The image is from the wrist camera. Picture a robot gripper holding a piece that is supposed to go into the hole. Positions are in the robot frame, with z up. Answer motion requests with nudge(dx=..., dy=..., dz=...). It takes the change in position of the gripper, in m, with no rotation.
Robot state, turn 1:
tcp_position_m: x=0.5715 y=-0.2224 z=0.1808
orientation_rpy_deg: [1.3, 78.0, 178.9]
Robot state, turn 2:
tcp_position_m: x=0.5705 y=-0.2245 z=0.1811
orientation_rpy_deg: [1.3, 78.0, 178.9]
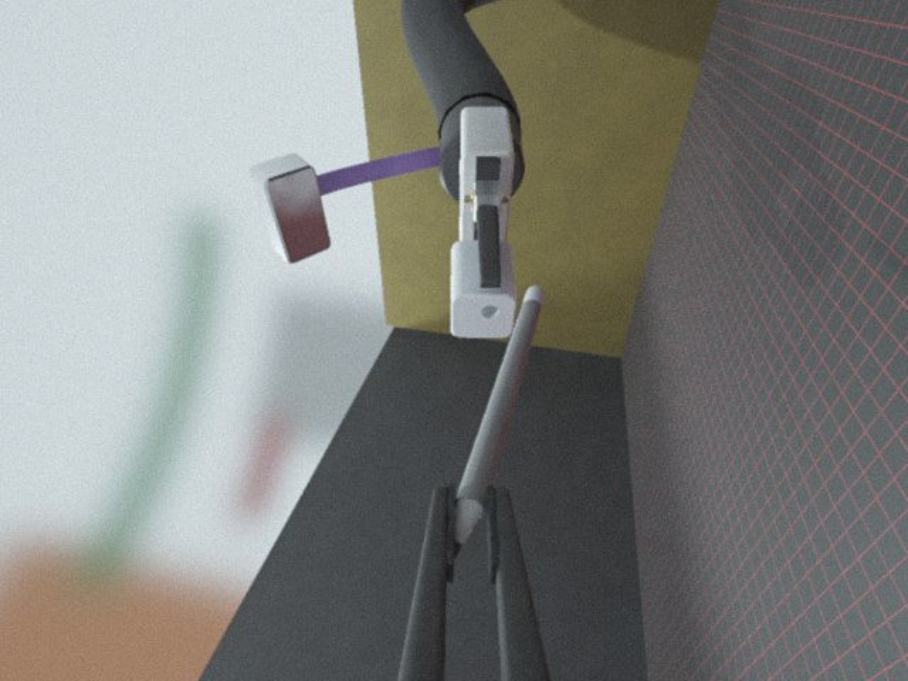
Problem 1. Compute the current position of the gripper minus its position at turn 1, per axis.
x=-0.0010 y=-0.0021 z=0.0003
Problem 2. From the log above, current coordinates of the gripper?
x=0.5705 y=-0.2245 z=0.1811
